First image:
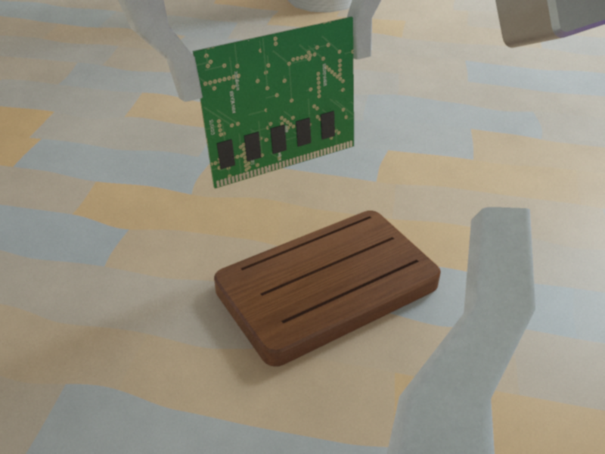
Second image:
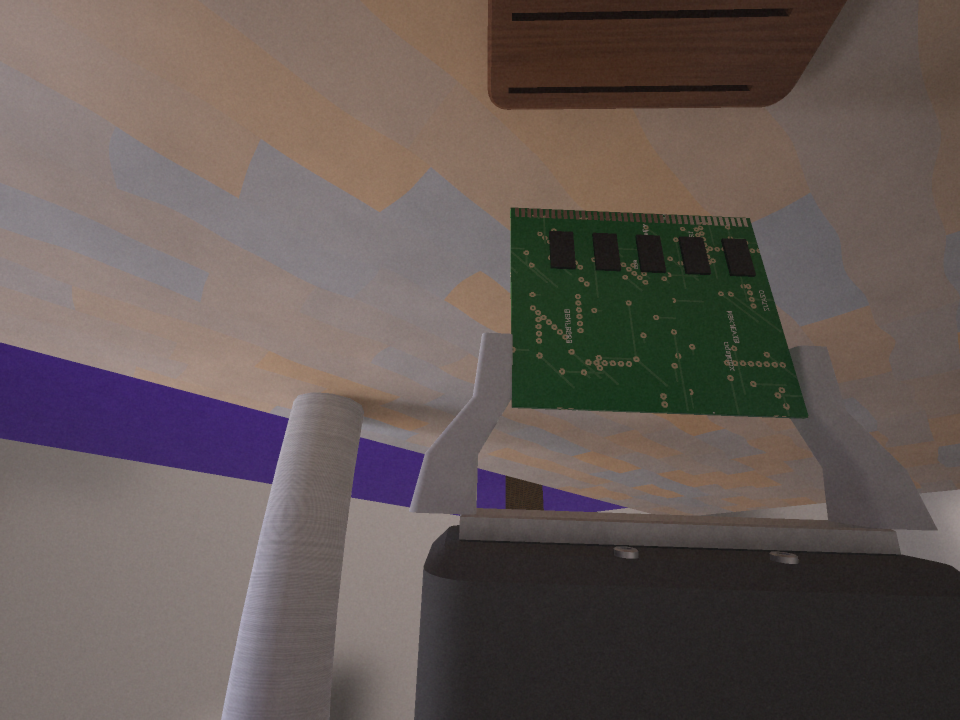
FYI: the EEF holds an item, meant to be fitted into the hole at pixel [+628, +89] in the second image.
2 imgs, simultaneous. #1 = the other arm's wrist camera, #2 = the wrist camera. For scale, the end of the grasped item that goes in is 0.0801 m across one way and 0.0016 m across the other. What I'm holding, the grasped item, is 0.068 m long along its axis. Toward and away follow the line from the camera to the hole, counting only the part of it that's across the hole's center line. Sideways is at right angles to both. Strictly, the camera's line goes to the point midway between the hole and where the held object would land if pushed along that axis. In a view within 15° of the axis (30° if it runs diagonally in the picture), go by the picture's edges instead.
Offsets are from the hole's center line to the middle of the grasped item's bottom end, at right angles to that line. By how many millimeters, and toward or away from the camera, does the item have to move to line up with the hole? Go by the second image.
18.8 mm toward the camera.
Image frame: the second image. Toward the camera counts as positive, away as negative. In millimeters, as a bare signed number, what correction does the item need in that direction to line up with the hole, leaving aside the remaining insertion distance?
18.8
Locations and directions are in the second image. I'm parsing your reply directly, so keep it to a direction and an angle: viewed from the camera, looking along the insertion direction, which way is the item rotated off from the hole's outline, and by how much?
clockwise 3°
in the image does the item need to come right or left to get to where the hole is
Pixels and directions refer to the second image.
right
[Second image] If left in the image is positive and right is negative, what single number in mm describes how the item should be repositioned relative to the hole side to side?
-9.5 mm
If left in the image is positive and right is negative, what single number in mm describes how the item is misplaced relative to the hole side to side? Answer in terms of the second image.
+9.5 mm
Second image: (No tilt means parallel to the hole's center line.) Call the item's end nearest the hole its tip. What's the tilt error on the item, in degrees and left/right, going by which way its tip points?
4° right
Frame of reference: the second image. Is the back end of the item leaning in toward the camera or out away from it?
away
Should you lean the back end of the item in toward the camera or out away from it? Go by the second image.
toward
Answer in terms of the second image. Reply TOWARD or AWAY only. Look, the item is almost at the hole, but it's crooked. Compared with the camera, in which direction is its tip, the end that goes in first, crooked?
TOWARD
